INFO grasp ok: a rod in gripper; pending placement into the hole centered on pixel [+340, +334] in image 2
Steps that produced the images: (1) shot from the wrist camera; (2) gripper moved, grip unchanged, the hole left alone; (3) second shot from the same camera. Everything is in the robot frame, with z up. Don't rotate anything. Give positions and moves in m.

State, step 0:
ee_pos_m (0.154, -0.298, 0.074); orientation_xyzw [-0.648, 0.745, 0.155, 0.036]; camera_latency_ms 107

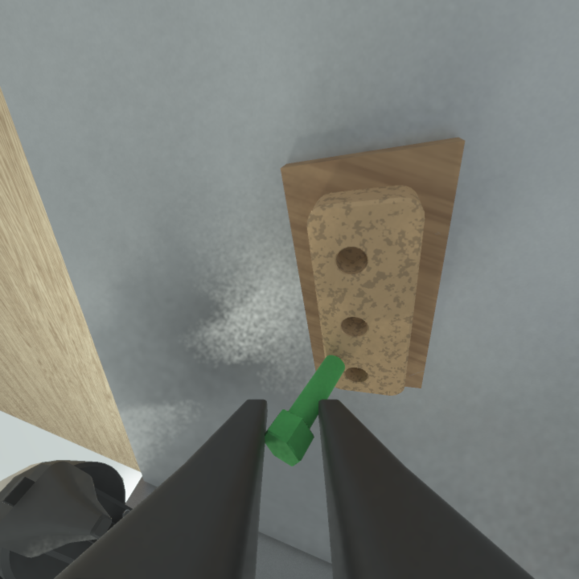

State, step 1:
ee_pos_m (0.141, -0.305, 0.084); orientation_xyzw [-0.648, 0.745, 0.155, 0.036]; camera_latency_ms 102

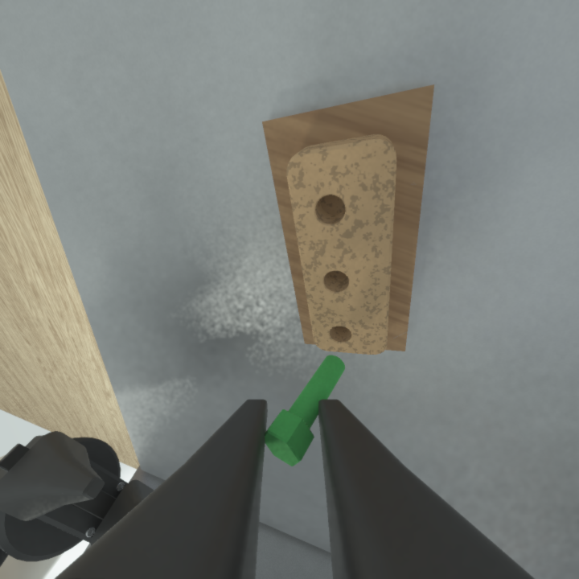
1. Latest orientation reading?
[-0.648, 0.745, 0.155, 0.036]
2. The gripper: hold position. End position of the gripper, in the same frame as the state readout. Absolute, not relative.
(0.141, -0.305, 0.084)
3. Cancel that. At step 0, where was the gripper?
(0.154, -0.298, 0.074)
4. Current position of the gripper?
(0.141, -0.305, 0.084)
